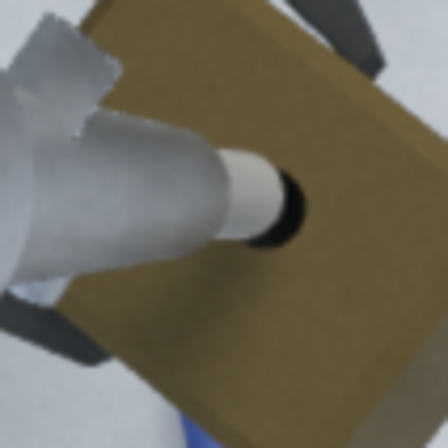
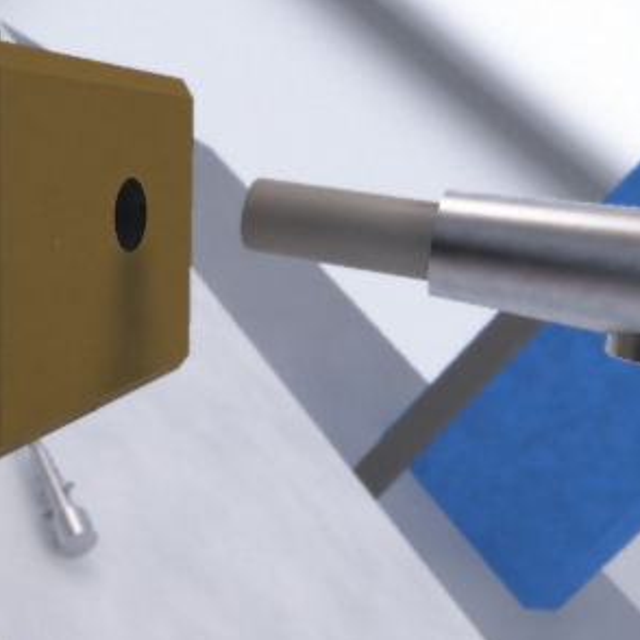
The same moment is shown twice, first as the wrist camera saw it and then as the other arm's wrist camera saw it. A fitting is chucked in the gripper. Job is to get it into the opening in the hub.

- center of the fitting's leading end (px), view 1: (242, 195)
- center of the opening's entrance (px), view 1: (266, 208)
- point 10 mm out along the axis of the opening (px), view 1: (233, 195)
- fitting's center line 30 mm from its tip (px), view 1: (72, 188)
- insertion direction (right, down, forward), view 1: [0.15, 0.06, 0.99]
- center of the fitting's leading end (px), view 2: (253, 214)
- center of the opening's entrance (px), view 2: (131, 215)
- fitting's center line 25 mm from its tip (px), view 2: (584, 265)
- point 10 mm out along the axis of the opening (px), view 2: (244, 220)
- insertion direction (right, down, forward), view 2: [-0.93, -0.06, 0.36]
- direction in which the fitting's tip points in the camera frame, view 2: [-0.92, -0.17, 0.35]
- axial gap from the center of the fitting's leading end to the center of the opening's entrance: 10 mm
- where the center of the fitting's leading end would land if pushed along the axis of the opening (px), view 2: (134, 208)
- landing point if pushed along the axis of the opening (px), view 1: (277, 208)

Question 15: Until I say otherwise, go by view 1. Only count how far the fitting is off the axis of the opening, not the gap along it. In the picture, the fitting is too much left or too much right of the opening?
Too much right

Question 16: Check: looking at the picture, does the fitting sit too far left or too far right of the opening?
Too far right

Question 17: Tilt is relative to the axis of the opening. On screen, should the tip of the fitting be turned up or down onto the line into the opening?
down

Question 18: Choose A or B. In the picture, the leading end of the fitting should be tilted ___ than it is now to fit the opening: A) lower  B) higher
A

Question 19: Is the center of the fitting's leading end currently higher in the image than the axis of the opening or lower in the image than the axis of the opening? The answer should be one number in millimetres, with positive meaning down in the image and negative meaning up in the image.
0
